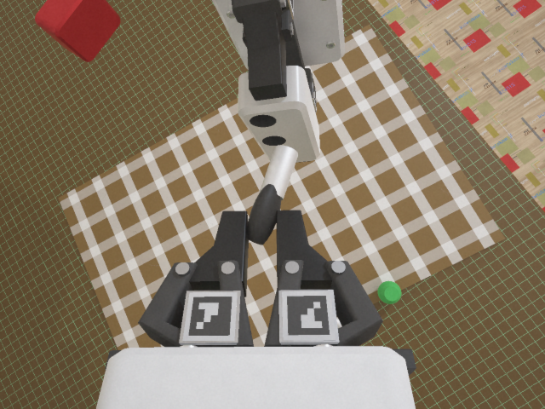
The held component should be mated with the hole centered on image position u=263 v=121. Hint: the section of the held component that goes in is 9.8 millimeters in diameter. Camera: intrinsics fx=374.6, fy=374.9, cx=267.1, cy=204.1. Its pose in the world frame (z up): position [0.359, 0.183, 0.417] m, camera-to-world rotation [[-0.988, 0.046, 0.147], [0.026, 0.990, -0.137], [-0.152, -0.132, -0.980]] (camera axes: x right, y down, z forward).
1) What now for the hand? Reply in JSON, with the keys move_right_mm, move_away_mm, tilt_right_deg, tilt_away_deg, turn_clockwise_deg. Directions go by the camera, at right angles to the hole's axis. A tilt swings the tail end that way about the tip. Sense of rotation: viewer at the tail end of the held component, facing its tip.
{"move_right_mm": -9.5, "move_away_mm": 0.9, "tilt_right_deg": 19, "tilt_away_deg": -1, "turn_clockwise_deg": 0}
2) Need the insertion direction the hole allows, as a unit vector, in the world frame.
[0.00, -0.99, -0.11]
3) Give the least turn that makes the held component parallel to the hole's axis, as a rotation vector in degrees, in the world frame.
[-1, -2, 19]
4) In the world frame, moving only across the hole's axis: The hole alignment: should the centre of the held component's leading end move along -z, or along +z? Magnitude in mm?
0 mm
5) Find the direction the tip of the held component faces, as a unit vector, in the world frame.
[-0.33, -0.94, -0.13]
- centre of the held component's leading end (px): (286, 150)
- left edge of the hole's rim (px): (249, 121)
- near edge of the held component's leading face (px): (287, 146)
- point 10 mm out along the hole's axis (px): (263, 143)
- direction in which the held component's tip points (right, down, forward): [0.32, -0.92, 0.20]
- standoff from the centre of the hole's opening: 14 mm
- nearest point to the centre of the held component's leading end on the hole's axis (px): (263, 151)
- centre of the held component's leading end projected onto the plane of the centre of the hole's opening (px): (286, 119)
